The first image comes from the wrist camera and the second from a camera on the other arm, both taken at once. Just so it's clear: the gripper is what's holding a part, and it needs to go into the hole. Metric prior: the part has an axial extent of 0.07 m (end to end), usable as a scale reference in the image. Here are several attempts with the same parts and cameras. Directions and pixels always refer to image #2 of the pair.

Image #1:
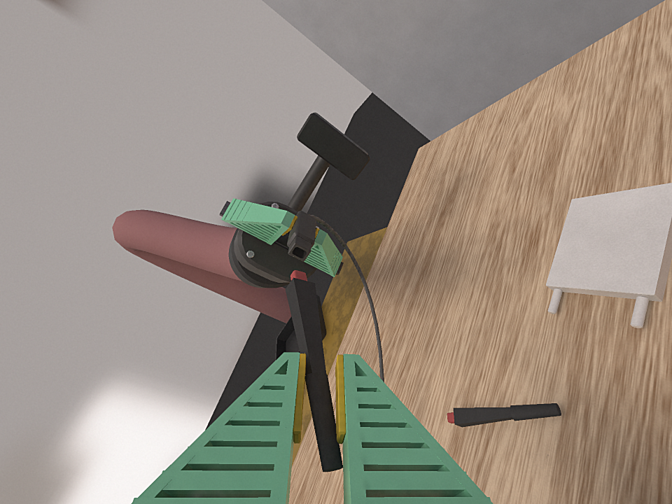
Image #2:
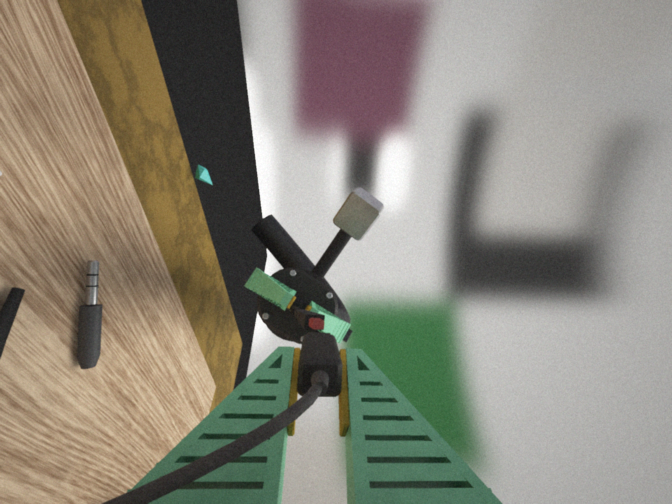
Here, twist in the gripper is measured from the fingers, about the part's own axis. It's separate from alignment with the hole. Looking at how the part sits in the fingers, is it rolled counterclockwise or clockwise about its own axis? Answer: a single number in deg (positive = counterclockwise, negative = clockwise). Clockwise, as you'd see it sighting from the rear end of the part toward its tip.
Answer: -27.9

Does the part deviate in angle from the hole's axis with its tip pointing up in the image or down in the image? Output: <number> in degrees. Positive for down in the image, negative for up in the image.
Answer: -1.7
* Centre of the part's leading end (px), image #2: x=318, y=324

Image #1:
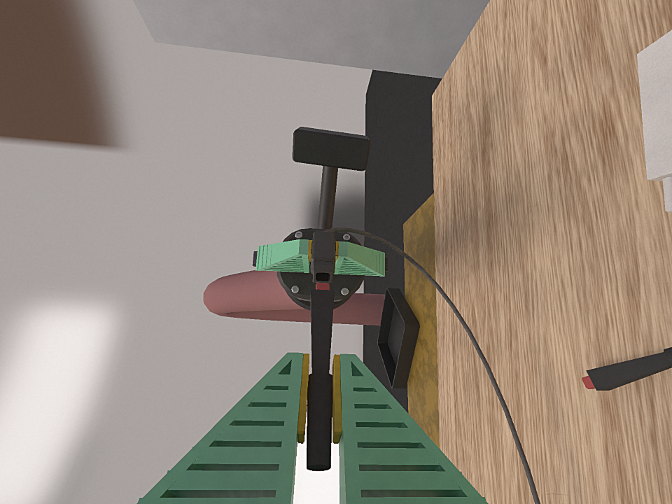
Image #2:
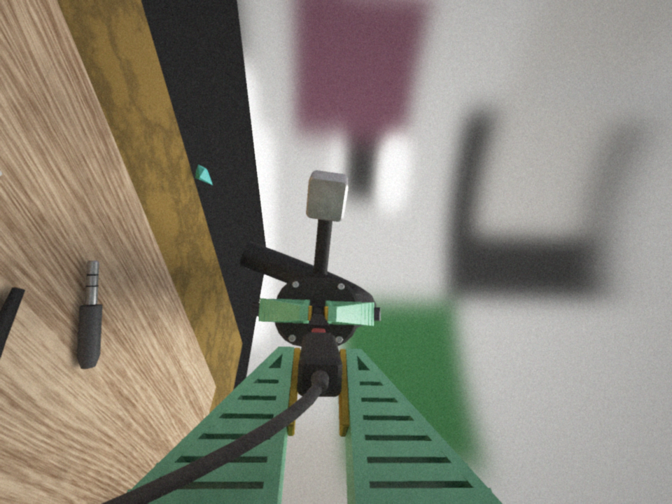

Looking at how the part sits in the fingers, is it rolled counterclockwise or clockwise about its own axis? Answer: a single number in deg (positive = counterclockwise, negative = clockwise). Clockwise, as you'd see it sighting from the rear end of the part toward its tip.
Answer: 0.0

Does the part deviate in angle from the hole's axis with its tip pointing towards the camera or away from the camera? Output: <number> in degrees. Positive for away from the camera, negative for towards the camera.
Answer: 0.0
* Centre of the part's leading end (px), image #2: x=318, y=337
